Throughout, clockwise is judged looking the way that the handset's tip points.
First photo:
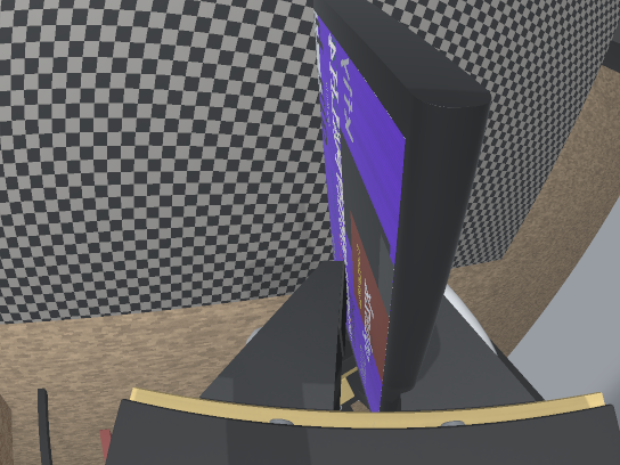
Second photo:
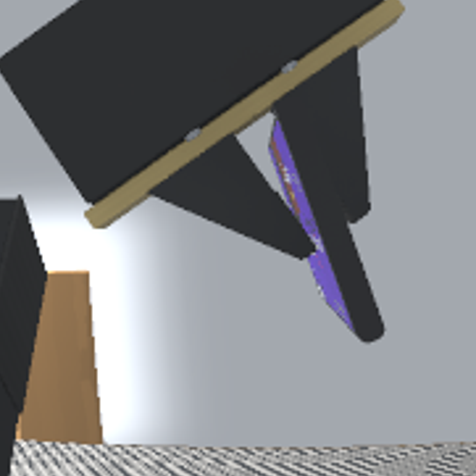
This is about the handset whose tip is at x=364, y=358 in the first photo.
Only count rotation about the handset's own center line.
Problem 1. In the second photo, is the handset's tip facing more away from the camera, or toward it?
Toward

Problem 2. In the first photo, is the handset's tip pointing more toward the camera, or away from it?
Away

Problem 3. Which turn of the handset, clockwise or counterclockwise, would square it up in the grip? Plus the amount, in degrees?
Clockwise, 16°

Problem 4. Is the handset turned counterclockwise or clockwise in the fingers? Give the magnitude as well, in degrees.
Counterclockwise, 16°
